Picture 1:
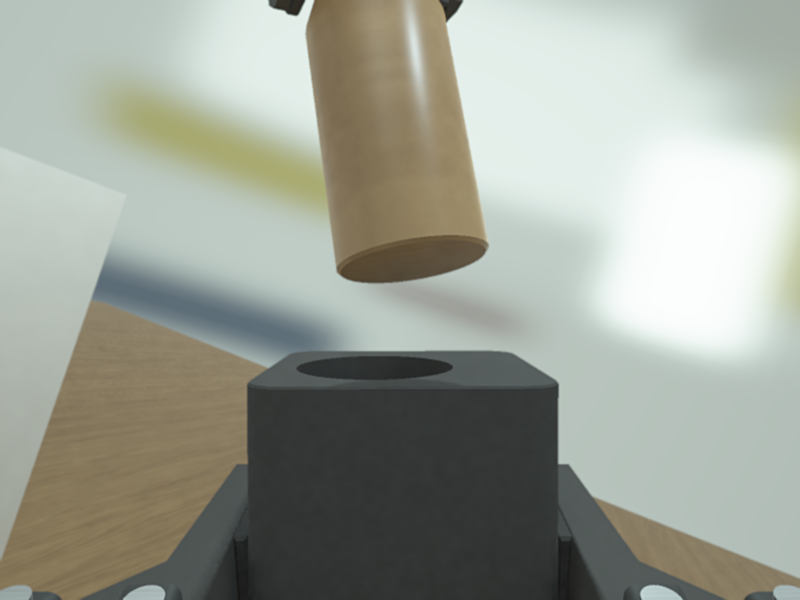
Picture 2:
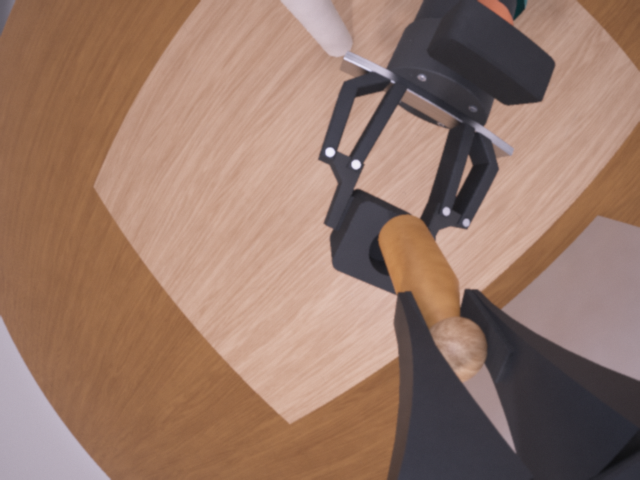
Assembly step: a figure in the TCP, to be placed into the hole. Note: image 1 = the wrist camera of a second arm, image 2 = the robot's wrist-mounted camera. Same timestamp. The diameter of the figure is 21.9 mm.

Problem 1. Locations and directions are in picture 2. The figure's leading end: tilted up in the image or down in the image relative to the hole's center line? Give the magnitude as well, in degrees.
15° up
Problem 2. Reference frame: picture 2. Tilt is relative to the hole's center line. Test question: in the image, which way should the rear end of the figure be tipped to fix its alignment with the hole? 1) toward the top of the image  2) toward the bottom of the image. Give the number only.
1
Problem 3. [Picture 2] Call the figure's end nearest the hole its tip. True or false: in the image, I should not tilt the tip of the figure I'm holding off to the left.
True
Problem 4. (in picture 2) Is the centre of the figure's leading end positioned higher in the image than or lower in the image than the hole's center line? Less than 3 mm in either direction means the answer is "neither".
Higher
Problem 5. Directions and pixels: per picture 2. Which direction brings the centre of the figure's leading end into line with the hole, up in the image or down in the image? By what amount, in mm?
13.0 mm down
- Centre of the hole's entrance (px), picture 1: (375, 366)
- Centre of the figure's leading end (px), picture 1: (413, 264)
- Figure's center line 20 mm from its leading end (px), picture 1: (392, 136)
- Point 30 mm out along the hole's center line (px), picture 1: (374, 182)
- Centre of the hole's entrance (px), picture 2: (394, 252)
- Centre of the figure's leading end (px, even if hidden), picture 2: (402, 236)
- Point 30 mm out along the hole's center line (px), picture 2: (409, 276)
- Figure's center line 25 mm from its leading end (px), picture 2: (419, 271)
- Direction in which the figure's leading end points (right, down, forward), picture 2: [-0.04, -0.53, 0.85]
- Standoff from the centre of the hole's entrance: 16.3 mm
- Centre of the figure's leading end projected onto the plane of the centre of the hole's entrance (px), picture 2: (394, 226)
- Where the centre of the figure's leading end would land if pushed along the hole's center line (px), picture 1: (413, 378)
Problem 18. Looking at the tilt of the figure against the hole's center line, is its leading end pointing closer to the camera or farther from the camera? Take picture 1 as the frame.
Closer
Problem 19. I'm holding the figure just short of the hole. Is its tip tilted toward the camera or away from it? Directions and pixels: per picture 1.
Toward the camera.
